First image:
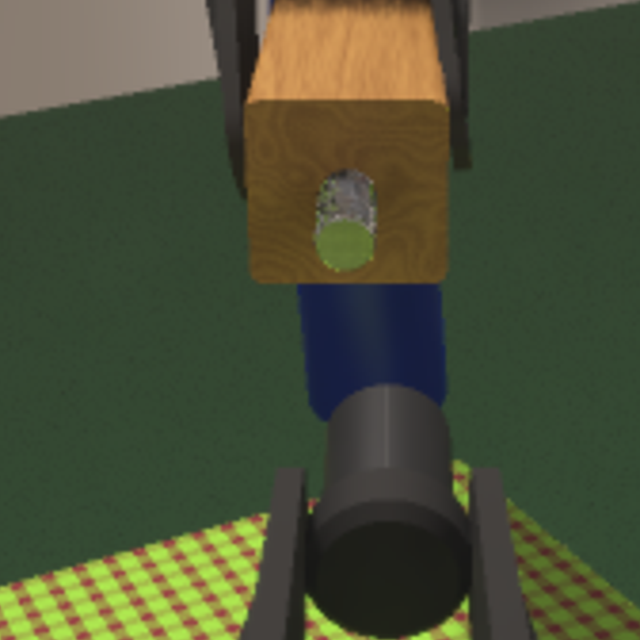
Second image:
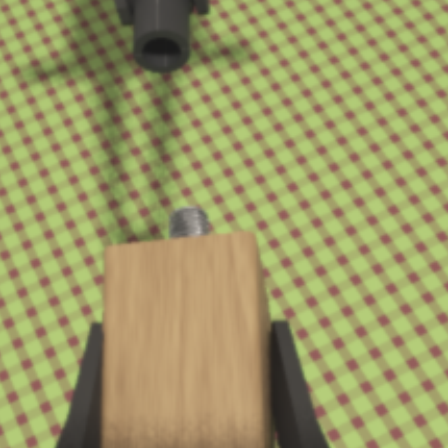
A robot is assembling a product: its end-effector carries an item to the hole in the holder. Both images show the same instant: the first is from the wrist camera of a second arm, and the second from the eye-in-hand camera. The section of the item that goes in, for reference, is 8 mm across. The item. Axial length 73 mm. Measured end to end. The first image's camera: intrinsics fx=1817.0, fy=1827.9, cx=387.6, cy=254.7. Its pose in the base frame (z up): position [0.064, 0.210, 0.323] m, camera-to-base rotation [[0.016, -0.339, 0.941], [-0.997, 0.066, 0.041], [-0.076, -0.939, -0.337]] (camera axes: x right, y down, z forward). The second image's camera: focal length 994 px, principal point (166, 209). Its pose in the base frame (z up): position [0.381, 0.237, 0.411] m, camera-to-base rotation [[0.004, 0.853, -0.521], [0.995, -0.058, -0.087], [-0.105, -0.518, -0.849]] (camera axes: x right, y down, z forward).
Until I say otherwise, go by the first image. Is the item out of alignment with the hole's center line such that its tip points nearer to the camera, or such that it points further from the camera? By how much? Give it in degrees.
0 degrees

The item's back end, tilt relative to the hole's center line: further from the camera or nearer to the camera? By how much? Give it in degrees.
0 degrees

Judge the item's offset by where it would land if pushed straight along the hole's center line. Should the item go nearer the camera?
Yes

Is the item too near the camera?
No
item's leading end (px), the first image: (345, 244)
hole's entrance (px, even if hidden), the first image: (388, 438)
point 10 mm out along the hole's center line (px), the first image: (388, 388)
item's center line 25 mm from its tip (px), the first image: (348, 164)
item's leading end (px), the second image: (189, 217)
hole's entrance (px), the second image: (161, 52)
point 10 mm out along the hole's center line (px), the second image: (161, 83)
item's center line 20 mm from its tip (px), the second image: (190, 304)
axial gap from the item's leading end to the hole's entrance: 46.8 mm
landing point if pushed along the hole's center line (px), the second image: (186, 52)
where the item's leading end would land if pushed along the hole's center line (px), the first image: (335, 446)

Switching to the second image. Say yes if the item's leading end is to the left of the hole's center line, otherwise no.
no

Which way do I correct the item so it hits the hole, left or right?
left

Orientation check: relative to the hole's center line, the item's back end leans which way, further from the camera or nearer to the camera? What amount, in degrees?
0 degrees
